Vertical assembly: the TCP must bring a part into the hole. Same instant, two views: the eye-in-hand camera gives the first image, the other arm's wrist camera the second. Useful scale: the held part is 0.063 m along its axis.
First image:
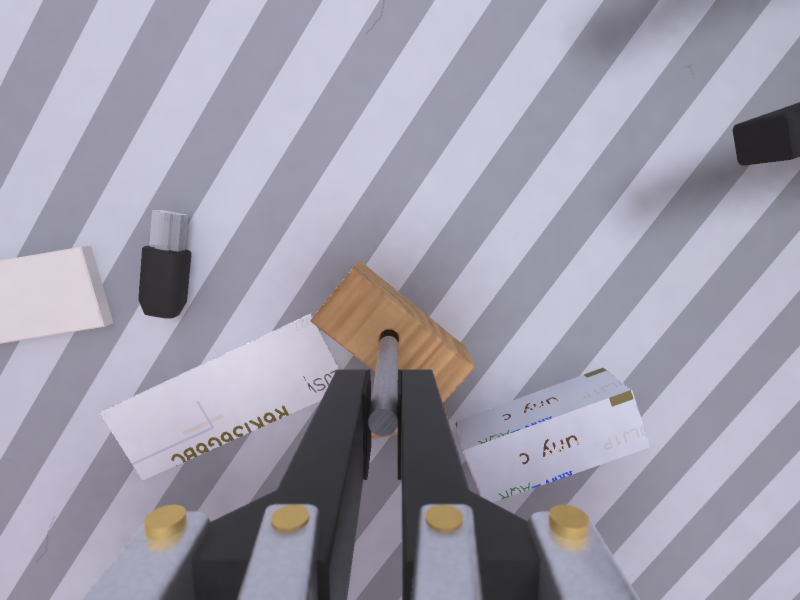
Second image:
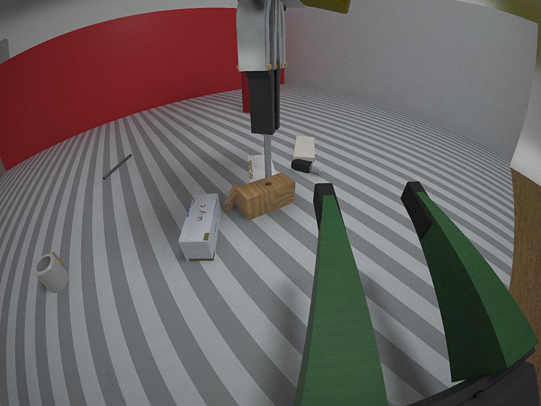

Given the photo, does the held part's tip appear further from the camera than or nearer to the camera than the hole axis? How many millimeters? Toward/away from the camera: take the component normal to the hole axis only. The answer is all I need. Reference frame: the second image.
0 mm
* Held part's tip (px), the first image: (388, 345)
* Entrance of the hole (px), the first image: (389, 339)
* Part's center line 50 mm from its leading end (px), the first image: (384, 399)
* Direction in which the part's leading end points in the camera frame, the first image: [0.00, -0.19, 0.98]
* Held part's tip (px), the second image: (268, 177)
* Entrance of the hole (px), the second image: (268, 183)
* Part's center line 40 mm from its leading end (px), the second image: (267, 142)
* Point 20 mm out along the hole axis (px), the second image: (267, 167)
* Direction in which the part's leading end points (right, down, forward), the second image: [0.02, 0.81, 0.59]
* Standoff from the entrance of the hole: 8 mm
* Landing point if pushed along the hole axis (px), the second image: (268, 183)
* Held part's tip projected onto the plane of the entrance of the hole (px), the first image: (389, 338)
